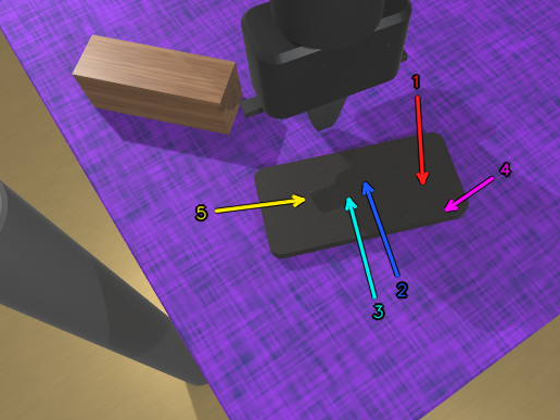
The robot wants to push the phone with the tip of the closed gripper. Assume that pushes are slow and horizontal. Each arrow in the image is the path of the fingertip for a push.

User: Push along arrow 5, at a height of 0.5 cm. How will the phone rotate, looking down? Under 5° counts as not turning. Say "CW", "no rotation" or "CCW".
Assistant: no rotation

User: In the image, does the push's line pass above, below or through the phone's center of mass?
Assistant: Through it

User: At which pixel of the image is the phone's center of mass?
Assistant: (359, 193)

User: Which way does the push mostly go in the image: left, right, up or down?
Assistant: right
